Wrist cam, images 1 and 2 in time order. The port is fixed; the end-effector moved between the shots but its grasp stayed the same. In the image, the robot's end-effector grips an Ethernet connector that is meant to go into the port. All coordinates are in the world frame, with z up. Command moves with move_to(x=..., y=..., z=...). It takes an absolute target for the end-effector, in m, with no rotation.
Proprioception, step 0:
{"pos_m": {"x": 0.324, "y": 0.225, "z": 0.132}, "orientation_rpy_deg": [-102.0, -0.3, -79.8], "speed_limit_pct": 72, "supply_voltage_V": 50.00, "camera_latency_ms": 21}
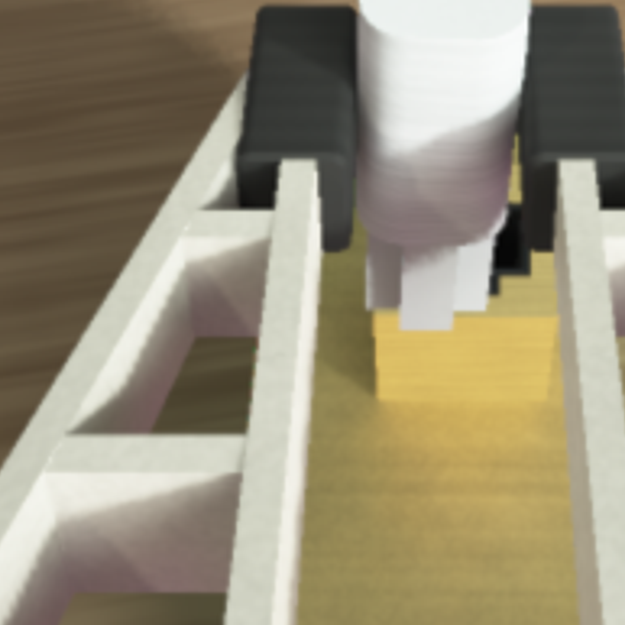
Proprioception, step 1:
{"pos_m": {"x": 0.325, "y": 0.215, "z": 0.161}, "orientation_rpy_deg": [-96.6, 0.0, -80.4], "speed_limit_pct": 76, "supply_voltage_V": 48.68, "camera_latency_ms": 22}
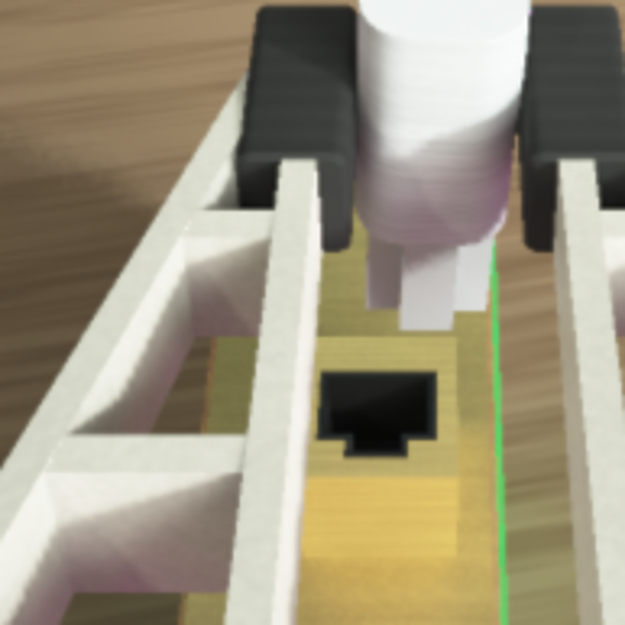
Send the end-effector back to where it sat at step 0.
move_to(x=0.324, y=0.225, z=0.132)
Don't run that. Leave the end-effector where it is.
move_to(x=0.325, y=0.215, z=0.161)
